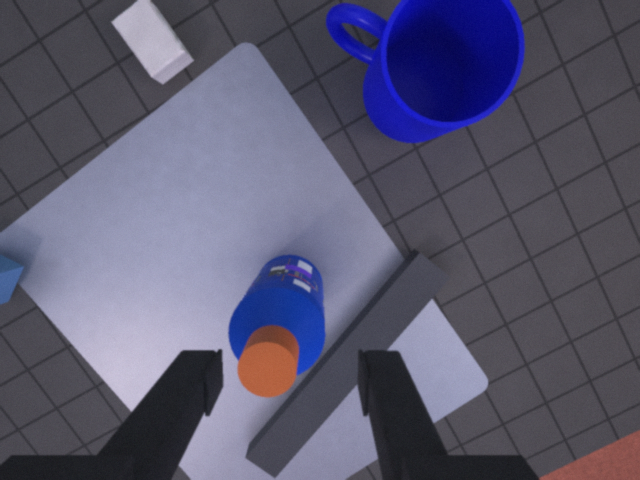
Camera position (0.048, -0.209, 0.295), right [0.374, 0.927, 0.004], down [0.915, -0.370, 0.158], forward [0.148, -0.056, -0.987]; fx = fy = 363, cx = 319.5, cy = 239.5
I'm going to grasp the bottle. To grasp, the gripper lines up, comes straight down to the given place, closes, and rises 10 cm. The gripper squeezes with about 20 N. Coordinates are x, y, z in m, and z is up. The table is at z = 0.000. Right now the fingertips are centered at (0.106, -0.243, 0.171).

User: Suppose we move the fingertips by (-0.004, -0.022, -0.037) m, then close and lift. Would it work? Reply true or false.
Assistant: false
